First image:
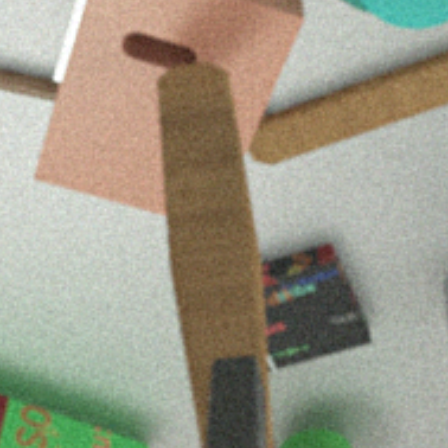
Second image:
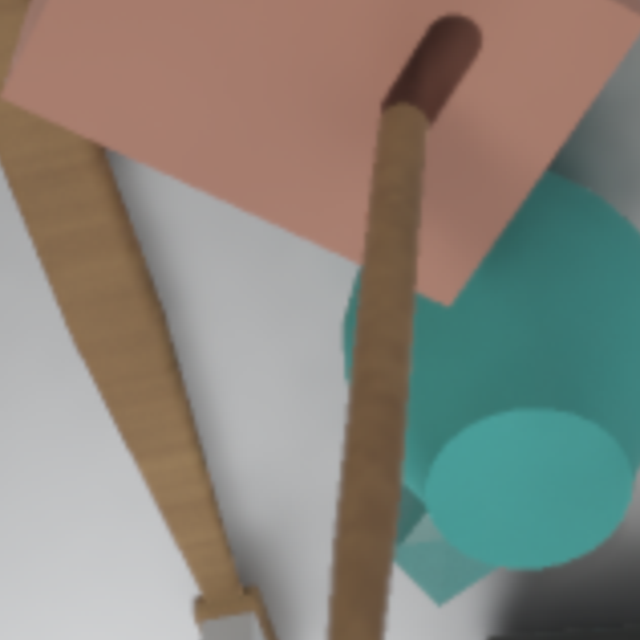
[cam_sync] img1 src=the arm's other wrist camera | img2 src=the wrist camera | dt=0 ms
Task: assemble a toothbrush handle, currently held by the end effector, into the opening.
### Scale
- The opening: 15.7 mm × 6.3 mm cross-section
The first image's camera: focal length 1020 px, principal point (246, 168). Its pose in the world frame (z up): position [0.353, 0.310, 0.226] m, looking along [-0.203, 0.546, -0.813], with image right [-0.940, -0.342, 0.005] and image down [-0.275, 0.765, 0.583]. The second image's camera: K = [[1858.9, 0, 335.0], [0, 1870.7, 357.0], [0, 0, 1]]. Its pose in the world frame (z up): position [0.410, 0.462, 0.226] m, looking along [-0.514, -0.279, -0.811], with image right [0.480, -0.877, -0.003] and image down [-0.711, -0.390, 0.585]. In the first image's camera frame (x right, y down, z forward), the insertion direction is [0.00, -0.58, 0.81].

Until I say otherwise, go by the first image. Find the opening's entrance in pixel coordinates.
(159, 52)

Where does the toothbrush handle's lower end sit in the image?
(192, 69)

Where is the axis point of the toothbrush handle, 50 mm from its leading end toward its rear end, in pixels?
(212, 241)

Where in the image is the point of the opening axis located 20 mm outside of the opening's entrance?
(152, 106)

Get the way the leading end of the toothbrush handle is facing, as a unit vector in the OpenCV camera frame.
[-0.11, -0.63, 0.77]

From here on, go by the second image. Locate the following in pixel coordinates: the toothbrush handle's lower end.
(399, 140)

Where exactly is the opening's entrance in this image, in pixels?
(430, 76)

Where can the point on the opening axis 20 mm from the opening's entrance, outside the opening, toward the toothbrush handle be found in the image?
(438, 171)

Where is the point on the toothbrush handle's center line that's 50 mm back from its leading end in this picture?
(370, 467)

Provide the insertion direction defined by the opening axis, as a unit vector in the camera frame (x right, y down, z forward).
[0.00, -0.58, 0.81]

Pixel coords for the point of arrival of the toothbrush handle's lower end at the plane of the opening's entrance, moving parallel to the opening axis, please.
(399, 127)

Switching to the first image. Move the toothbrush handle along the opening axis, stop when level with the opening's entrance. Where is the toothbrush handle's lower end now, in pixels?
(192, 62)

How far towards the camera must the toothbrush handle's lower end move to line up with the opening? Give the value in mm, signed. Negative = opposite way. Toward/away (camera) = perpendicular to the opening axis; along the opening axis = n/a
1.4

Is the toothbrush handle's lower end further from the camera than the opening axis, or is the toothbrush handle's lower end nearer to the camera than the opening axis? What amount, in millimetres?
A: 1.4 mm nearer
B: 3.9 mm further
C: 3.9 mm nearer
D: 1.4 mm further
D

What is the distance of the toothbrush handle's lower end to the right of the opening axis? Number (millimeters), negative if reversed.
6.8

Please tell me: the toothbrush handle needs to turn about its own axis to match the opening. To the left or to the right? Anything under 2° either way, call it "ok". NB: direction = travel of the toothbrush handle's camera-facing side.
Right

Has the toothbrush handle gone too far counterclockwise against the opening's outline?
Yes

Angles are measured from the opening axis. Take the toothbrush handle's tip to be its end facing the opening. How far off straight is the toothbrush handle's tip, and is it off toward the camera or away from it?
3°, toward the camera

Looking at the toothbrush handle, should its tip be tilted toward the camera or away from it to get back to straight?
away

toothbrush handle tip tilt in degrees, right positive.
-6

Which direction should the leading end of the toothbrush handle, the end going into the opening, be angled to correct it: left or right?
right

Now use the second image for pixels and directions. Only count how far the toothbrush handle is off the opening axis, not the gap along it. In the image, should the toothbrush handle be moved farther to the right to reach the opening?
Yes

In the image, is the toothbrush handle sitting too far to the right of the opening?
No
